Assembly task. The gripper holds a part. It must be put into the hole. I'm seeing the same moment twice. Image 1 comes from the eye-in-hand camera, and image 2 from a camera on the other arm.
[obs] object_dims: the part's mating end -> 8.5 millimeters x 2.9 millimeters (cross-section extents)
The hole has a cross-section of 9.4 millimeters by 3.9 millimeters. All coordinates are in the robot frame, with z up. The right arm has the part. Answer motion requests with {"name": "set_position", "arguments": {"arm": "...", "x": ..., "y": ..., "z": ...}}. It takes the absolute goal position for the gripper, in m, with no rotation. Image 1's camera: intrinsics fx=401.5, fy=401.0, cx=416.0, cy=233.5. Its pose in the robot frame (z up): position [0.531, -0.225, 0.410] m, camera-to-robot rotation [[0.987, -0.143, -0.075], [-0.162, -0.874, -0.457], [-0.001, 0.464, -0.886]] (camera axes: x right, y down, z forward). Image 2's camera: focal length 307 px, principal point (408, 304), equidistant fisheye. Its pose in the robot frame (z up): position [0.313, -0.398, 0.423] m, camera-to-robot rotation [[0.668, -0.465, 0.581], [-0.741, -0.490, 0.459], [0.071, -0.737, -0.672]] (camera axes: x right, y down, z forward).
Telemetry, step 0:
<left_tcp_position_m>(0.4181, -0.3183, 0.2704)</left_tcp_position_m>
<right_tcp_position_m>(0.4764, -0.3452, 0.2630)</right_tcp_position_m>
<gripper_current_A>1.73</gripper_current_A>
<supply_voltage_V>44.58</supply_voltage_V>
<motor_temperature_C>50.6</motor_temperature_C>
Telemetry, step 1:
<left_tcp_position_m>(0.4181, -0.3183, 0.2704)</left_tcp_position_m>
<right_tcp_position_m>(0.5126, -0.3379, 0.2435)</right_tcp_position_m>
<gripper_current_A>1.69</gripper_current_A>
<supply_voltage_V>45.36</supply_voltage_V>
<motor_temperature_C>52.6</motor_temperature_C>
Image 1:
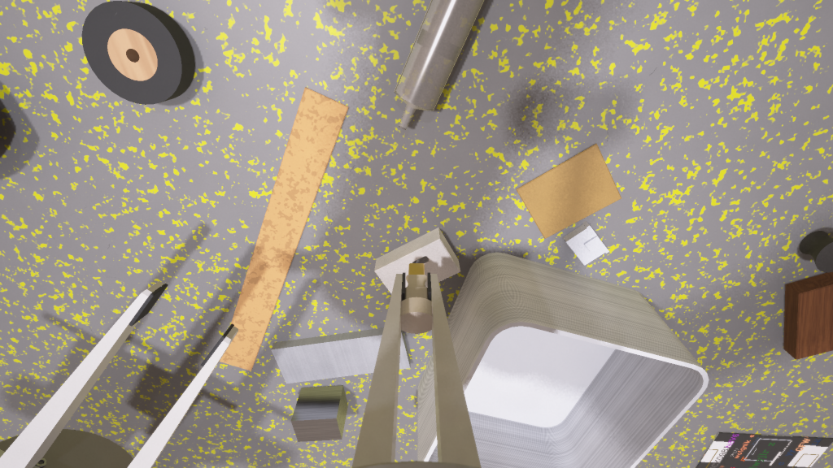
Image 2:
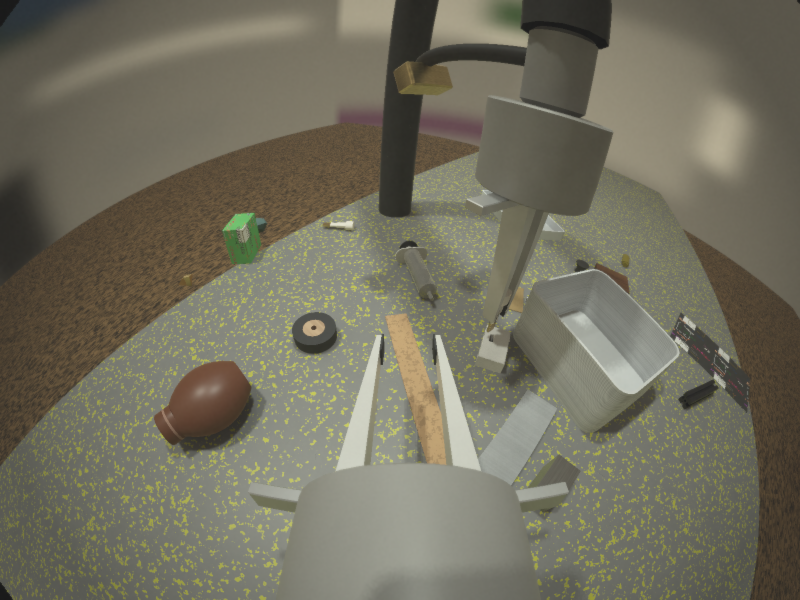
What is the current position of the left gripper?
(0.4181, -0.3183, 0.2704)

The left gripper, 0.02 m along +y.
{"name": "set_position", "arguments": {"arm": "left", "x": 0.4181, "y": -0.2983, "z": 0.2704}}

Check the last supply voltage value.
45.36 V
